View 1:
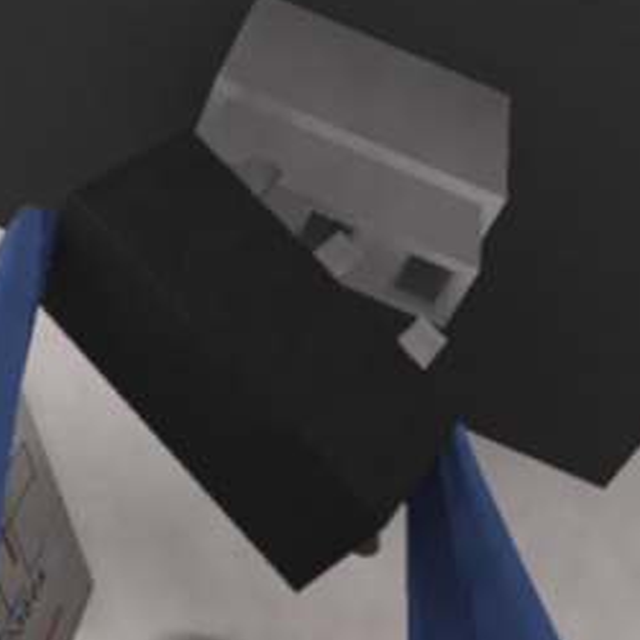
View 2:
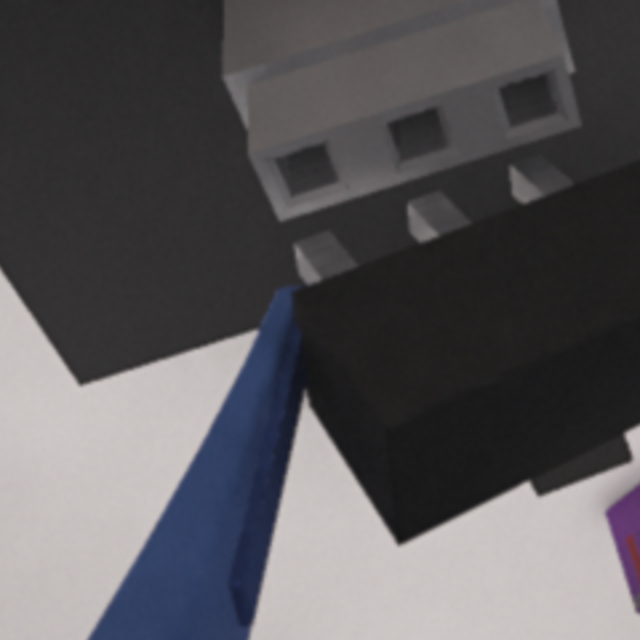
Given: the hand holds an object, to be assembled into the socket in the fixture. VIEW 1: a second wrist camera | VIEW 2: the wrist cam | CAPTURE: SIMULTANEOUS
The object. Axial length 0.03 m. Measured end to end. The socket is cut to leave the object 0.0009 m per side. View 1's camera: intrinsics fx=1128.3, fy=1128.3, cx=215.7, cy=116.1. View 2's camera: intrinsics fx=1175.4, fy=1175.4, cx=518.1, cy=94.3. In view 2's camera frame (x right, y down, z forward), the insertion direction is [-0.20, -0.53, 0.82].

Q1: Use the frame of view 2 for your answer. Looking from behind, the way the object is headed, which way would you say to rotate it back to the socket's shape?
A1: Counterclockwise.
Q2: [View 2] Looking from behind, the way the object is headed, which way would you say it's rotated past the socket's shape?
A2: Clockwise.
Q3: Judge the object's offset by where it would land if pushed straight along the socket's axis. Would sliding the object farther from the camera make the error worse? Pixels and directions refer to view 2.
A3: Yes
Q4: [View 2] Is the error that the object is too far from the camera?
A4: Yes
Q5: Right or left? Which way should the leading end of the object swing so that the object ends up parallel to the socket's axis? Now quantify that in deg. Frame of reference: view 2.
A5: Right, 20 deg
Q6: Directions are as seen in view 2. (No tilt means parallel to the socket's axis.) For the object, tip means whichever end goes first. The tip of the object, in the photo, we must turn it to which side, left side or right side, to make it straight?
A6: right
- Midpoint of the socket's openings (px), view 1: (324,240)
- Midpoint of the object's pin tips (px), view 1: (342,253)
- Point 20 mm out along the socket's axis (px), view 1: (292,359)
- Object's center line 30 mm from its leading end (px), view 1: (185,392)
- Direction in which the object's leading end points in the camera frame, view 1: [0.53, -0.30, 0.79]
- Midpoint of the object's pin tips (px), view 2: (424,211)
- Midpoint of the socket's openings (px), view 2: (419,139)
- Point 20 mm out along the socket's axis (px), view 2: (448,266)
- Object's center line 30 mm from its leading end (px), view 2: (595,390)
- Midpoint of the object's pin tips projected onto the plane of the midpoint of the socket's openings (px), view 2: (416,173)
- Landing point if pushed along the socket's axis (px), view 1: (350,219)
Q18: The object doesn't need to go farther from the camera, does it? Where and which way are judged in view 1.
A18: Yes, it does.
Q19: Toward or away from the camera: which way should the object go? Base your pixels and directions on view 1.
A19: Away from the camera
